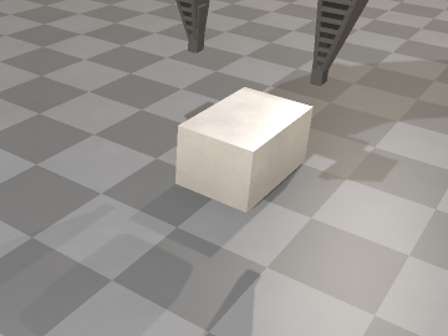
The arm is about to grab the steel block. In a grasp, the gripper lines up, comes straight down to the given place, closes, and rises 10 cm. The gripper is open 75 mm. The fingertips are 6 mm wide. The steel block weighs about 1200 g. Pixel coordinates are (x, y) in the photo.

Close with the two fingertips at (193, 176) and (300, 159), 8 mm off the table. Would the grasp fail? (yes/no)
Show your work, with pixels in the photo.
Way in: a finger hits the steel block at (192, 127).
Answer: yes
